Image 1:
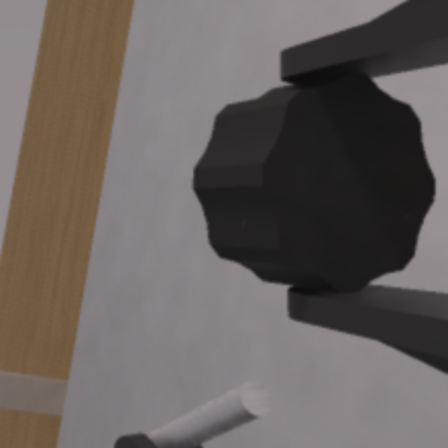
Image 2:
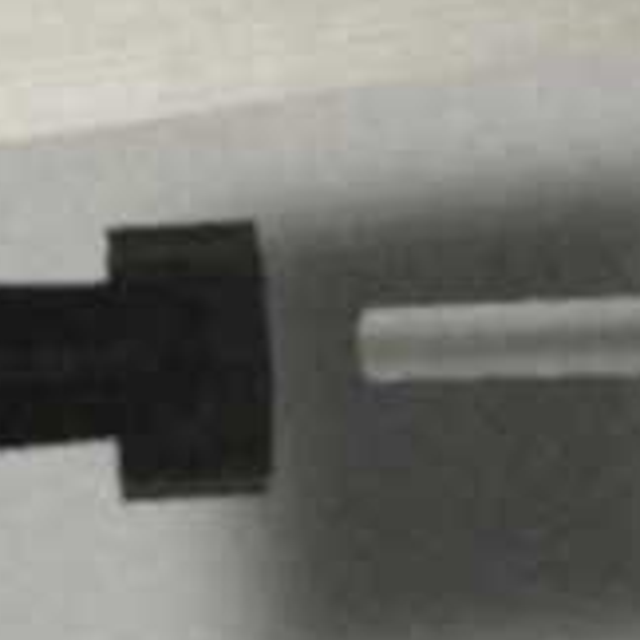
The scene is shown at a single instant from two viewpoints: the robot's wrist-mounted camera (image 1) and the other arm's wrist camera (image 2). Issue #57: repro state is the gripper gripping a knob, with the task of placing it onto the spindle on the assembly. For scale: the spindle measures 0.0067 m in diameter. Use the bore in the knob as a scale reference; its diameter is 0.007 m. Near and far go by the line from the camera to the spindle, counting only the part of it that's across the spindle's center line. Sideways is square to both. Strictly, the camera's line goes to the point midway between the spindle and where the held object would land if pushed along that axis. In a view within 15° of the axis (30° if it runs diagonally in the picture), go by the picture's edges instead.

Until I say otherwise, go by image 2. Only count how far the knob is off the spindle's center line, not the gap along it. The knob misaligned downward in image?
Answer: Yes
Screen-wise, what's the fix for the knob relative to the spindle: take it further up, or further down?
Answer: Take it further up on the screen.
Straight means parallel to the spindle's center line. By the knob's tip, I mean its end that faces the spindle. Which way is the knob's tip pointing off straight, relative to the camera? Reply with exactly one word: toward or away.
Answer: away
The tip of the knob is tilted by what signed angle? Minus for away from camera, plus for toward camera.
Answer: -29°
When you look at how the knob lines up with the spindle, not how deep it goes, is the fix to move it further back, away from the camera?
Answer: No
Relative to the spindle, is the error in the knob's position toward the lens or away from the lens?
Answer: Away from the lens
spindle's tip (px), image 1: (256, 398)
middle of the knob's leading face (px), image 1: (274, 185)
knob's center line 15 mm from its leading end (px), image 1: (337, 183)
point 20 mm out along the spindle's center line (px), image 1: (324, 365)
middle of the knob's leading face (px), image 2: (261, 356)
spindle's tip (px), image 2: (371, 344)
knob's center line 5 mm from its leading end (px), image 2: (221, 359)
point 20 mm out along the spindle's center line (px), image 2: (189, 351)
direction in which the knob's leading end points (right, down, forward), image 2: [1.00, -0.05, 0.05]
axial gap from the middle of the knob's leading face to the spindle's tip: 26.1 mm
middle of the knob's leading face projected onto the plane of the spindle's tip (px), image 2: (464, 350)
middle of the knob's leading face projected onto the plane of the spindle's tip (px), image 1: (200, 249)
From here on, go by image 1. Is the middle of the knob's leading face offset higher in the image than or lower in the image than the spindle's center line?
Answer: higher
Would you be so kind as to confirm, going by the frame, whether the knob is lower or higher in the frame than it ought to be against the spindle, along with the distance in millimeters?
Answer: Higher, 29.3 mm
